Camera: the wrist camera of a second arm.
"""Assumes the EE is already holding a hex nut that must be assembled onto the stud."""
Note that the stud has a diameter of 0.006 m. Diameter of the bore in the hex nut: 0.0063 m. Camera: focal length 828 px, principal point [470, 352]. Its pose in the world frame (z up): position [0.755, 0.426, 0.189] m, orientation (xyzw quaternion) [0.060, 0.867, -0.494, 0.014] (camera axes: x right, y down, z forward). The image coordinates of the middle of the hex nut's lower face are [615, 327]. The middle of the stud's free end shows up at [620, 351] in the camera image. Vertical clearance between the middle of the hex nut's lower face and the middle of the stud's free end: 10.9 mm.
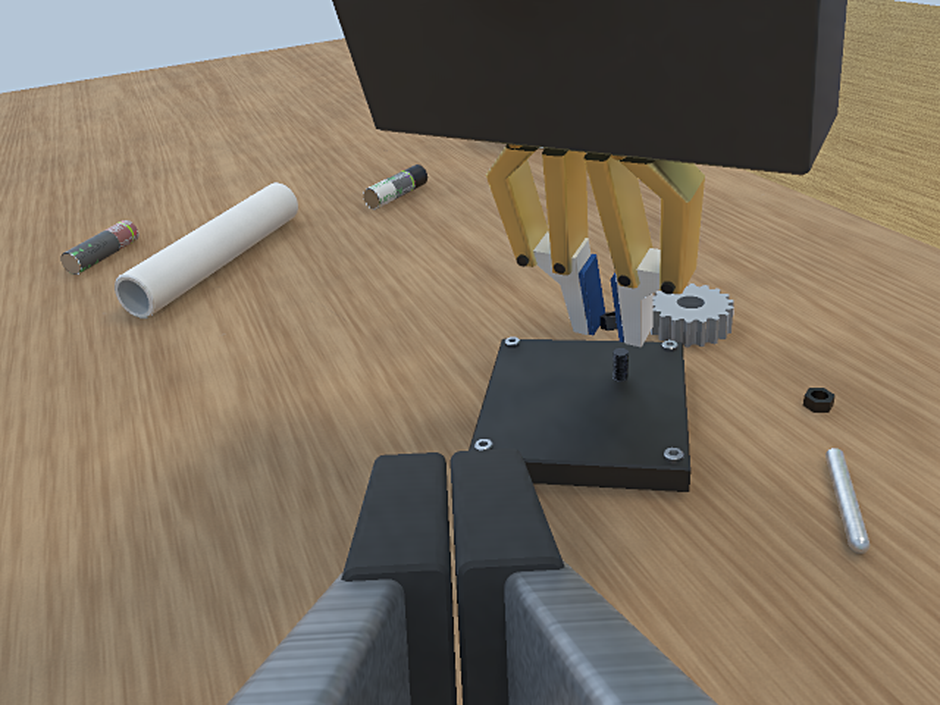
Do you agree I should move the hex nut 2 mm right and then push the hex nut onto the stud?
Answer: No. Tilt the hex nut's tail end 9° right and 17° to the near side, pivoting on its leading end. Then make that move, and slide it straight on.
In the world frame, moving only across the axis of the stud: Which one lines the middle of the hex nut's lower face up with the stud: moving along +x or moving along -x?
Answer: -x
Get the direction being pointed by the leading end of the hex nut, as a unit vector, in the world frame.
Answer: [-0.09, 0.31, -0.95]
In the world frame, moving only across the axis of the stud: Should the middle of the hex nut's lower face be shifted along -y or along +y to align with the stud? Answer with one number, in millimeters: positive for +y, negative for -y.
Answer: 0
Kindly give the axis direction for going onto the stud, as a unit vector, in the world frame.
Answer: [0.00, 0.00, -1.00]
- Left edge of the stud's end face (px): [613, 351]
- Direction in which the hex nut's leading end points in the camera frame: [0.19, 0.96, 0.22]
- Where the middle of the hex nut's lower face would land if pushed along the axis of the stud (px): [615, 352]
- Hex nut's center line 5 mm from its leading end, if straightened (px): [615, 315]
